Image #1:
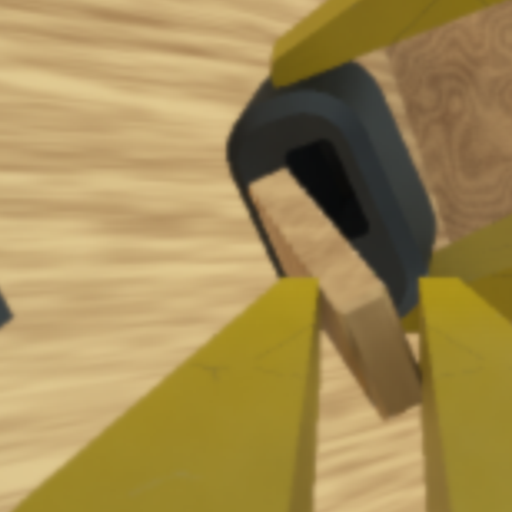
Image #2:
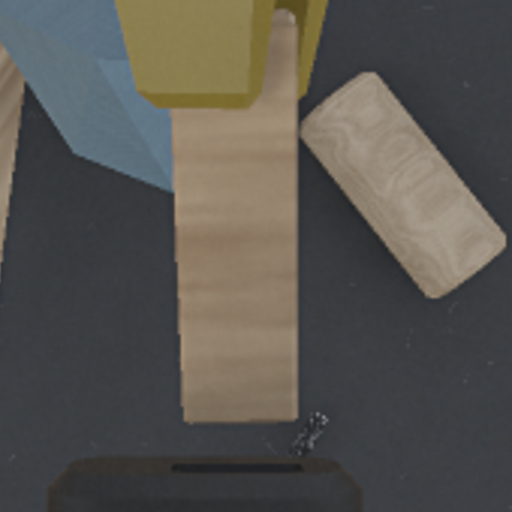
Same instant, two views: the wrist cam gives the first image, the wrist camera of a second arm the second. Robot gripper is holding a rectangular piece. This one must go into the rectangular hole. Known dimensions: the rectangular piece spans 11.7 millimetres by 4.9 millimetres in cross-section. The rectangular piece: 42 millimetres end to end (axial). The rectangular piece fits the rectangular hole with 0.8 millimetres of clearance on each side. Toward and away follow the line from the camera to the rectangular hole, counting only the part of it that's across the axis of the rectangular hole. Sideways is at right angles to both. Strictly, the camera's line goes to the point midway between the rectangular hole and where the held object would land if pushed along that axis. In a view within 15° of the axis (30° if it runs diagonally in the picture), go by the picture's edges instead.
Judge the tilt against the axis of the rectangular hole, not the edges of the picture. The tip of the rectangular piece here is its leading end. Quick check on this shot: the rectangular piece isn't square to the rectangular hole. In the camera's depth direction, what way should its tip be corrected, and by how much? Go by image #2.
Toward the camera, 25.4°

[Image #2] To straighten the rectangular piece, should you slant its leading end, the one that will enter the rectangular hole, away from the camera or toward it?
toward

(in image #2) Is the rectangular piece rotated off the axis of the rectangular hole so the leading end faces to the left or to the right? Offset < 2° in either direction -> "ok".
ok

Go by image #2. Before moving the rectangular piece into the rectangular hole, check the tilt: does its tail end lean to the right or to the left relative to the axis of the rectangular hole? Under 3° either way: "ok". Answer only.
ok

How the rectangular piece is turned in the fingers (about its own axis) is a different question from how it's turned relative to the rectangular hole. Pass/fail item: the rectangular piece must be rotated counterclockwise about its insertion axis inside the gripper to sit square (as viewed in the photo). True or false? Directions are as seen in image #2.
False

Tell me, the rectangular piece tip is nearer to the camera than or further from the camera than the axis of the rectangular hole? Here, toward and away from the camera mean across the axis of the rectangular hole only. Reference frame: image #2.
Further
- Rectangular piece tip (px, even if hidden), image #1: (284, 219)
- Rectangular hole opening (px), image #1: (327, 193)
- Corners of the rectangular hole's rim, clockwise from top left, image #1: (281, 152), (329, 135), (373, 233), (324, 248)
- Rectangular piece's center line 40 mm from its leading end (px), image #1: (378, 347)
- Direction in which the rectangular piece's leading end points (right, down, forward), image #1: [-0.26, -0.07, 0.96]
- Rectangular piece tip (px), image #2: (239, 413)
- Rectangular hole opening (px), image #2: (237, 467)
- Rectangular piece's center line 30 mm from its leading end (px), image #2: (234, 142)
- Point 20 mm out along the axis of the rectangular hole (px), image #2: (237, 270)
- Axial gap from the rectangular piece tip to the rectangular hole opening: 5.0 mm
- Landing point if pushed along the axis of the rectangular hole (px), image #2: (239, 461)
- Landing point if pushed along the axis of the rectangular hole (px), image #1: (292, 201)

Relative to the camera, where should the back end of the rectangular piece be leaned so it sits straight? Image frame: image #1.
Away from the camera

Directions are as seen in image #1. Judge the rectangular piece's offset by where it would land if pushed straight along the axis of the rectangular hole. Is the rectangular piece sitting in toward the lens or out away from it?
out
